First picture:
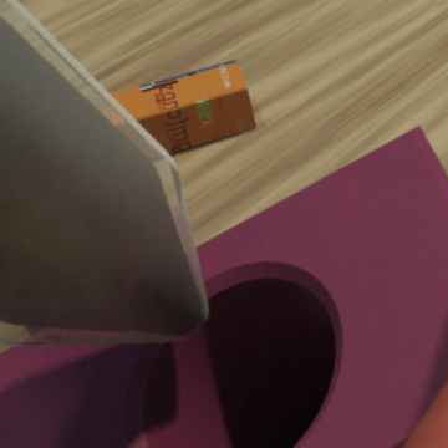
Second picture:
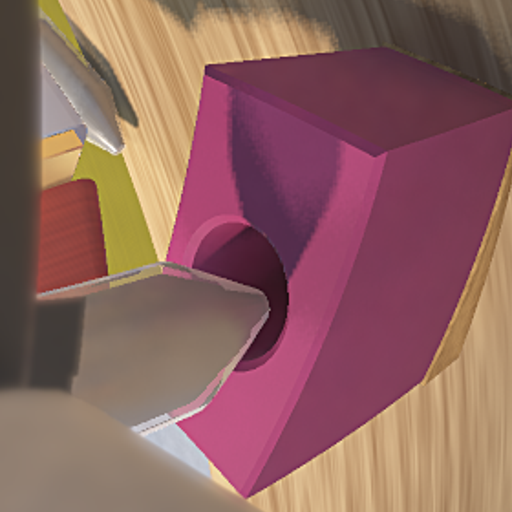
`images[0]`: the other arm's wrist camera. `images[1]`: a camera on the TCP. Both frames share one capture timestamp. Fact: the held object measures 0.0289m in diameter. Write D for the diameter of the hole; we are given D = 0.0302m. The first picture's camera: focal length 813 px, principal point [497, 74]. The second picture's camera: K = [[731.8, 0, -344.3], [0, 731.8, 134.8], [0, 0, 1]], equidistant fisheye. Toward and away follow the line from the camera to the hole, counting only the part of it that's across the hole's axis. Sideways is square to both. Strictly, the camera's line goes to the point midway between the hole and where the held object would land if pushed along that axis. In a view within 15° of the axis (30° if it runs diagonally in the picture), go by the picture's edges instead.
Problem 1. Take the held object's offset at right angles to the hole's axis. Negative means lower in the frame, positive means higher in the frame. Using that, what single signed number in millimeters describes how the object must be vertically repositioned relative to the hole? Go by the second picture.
+4.4 mm

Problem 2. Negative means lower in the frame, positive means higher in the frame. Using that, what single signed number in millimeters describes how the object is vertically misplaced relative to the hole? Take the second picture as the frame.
-4.4 mm

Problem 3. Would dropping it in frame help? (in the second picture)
No

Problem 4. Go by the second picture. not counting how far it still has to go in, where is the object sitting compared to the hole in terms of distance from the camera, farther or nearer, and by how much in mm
nearer, 9.3 mm

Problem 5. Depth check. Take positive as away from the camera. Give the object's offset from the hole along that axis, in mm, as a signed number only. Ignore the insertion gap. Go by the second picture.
-9.3
